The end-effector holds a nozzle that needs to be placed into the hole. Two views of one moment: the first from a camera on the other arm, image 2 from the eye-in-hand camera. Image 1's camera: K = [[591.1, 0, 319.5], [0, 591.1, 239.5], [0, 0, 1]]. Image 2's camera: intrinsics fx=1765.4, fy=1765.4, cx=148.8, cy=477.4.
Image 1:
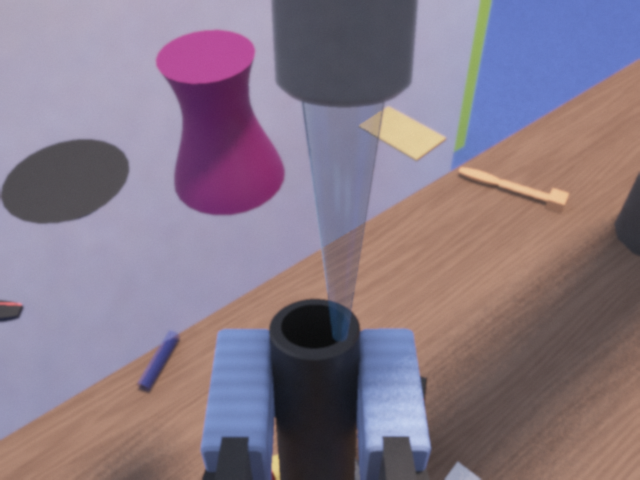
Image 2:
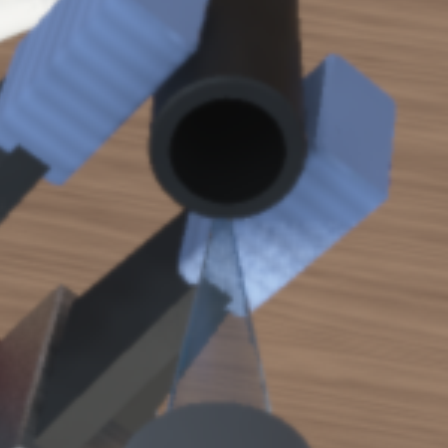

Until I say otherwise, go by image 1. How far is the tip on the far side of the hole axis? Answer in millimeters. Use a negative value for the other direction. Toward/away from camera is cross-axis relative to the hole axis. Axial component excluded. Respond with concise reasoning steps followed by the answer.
Image 1: tip at (340, 337), hole at (314, 325)
Image 2: tip at (222, 227), hole at (227, 152)
Let g be the gap along the axis, d the offset away from image 1's camera, and s the offset to the right in image 1
s ≈ 4.0 mm
In image 1 it looks -1.8 mm out along the axis: 0.76 g + 0.66 d - 0.02 s = -1.8
In image 2 it looks 6.9 mm out along the axis: 0.45 g - 0.68 d + 0.58 s = 6.9
Solving: g = 2.3 mm, d = -5.2 mm
Answer: -5.2
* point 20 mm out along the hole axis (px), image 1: (312, 217)
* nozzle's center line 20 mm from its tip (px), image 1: (341, 223)
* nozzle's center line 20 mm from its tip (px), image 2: (220, 345)
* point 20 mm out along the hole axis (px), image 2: (226, 263)
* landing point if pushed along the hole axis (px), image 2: (222, 215)
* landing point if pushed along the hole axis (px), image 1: (340, 348)
